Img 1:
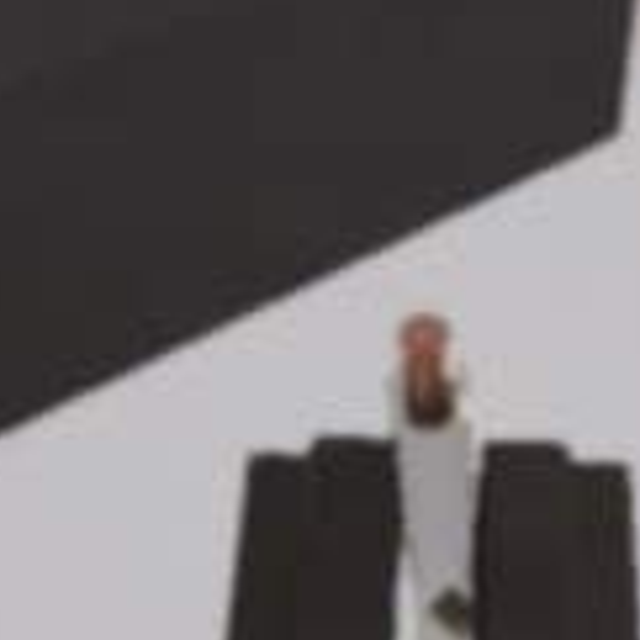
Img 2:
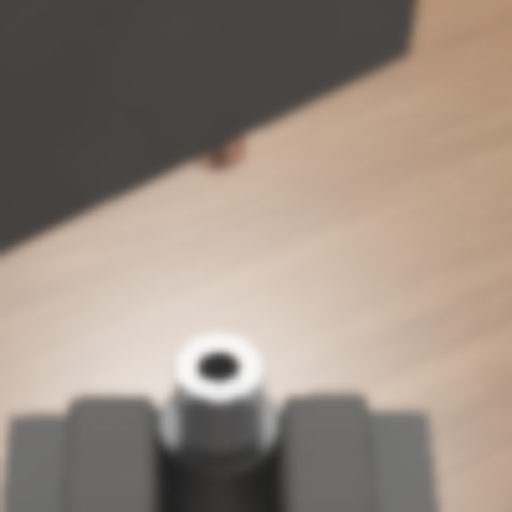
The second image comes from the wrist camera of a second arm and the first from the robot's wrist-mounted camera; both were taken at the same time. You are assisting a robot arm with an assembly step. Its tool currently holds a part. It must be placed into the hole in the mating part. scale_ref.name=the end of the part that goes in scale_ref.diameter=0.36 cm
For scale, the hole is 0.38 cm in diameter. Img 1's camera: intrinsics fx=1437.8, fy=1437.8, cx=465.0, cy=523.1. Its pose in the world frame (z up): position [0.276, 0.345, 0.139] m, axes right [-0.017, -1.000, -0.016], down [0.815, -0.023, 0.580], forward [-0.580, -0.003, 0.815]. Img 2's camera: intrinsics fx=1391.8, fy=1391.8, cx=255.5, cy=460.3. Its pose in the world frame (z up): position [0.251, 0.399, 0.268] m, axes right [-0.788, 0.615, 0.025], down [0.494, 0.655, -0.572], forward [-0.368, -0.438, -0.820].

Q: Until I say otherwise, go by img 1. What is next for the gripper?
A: It's lined up and straight, so guide it straight in.
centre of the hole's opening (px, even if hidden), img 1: (405, 84)
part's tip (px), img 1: (423, 331)
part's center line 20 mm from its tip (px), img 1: (436, 507)
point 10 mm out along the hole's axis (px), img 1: (415, 221)
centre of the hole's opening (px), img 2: (218, 366)
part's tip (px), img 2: (216, 153)
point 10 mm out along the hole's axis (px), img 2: (217, 267)
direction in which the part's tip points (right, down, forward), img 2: [-0.01, 0.61, 0.79]
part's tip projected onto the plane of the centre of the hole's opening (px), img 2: (218, 366)
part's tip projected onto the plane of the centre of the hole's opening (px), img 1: (405, 84)
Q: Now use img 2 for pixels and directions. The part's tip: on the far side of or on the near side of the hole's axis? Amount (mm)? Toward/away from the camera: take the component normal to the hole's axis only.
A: 0 mm
